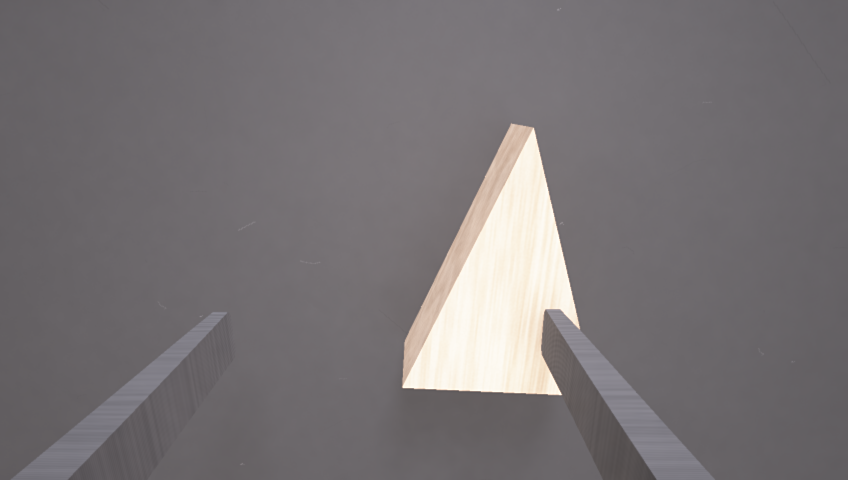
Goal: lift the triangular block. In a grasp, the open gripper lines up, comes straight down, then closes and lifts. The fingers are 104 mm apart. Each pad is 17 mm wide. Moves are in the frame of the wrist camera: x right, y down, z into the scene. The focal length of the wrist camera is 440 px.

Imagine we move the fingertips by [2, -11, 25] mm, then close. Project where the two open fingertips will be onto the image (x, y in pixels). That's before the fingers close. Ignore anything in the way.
[267, 291] and [531, 289]

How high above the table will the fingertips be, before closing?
6 mm

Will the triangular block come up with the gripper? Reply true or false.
false

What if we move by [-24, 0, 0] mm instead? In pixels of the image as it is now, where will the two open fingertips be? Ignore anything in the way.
[161, 332] and [471, 330]

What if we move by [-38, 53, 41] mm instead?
[186, 436] and [428, 433]

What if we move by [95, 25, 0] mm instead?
[517, 408] and [824, 405]
